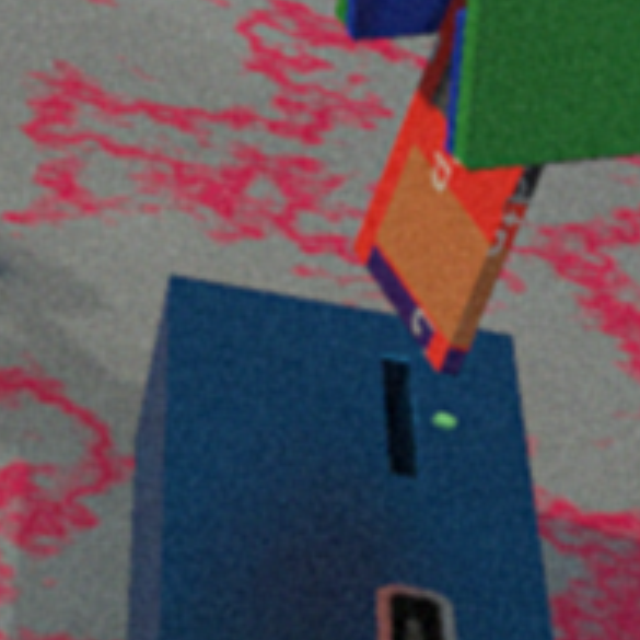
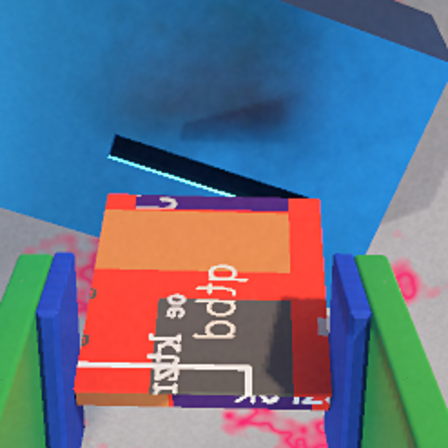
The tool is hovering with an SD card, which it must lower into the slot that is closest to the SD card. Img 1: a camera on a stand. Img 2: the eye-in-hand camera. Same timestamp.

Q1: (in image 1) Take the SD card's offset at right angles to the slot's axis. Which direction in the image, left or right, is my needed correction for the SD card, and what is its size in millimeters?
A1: Right, 2.0 mm

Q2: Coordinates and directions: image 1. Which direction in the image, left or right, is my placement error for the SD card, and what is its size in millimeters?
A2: Left, 2.0 mm

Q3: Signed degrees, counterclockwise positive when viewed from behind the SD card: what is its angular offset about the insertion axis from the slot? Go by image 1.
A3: +19

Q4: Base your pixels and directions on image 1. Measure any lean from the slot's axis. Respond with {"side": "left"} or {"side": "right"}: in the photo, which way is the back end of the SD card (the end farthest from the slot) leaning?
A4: {"side": "right"}

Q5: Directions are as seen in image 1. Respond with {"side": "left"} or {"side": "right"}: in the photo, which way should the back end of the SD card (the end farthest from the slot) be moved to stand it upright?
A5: {"side": "left"}

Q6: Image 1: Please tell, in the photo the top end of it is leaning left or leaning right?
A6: right

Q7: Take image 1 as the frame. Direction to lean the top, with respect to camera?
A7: Toward the camera.

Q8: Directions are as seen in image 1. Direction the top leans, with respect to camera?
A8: Away from the camera.
